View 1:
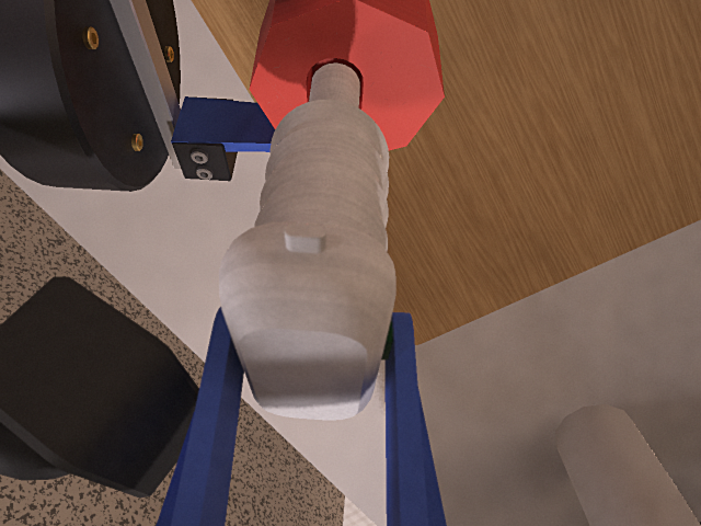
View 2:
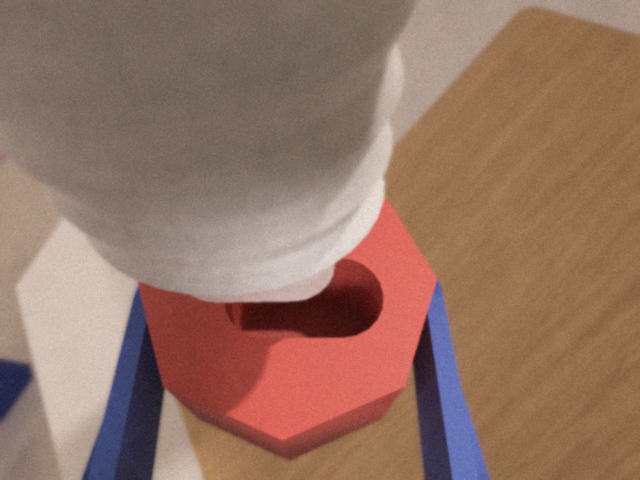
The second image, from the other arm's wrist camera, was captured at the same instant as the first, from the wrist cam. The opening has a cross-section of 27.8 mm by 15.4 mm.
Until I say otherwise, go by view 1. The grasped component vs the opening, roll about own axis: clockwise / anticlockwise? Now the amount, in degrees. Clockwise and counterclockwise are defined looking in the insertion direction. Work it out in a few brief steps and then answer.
Across its tip, its midline runs from x=313, y=102 to x=357, y=104
Matched to the opening, that would run from x=313, y=102 to x=357, y=104
So it's rolled about 0°
Final answer: 0°
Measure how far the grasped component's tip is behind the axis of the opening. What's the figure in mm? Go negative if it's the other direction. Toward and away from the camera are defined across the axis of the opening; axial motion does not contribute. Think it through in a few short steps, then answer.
View 1: tip at x=335, y=103, opening at x=334, y=101
View 2: tip at x=257, y=268, opening at x=303, y=295
Let g be the gap along the axis, d the offset away from view 1's camera, and s the offset to the right in view 1
s ≈ 0.3 mm
In view 1 it looks 0.4 mm out along the axis: 0.65 g + 0.76 d = 0.4
In view 2 it looks -7.2 mm across the axis (right is positive): 1.0 d + 0.06 s = -7.2
Solving: g = 9.1 mm, d = -7.2 mm
Final answer: -7.2
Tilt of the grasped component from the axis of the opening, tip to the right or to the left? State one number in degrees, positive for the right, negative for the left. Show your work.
Tip at x=335, y=103
50 mm back along its center line: x=318, y=264
If it were straight, that would be at x=326, y=270
The difference has a component of 8.4 px to the left
At about 4.89 px/mm, that's 8.4 / 4.89 = 1.7 mm
Its tail end leans asin(1.7 / 50) = 2° that way, so its tip points to the right
Final answer: 2
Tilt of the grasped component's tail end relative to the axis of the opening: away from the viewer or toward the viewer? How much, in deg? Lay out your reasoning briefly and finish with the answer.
If it were straight, the grasped component would be seen about 41° from end-on
It's seen about 38° from end-on
Its tail end leans 41 - 38 = 3° toward the viewer, so its tip points away from the viewer
Final answer: 3° toward
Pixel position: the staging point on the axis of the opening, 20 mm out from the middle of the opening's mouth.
x=331, y=155
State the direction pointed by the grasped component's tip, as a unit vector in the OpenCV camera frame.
[0.07, -0.84, 0.54]
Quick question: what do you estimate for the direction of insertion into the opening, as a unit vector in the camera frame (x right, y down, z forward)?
[0.03, -0.86, 0.51]
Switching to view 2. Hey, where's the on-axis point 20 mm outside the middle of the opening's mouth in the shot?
x=302, y=233
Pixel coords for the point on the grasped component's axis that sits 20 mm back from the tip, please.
x=233, y=193
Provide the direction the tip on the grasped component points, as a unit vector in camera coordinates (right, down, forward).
[0.04, 0.49, 0.87]
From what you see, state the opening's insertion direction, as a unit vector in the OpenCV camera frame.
[0.00, 0.52, 0.86]
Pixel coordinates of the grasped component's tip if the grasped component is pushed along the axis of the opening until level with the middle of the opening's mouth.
x=262, y=293
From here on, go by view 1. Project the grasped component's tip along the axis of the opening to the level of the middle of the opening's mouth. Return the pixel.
x=336, y=80
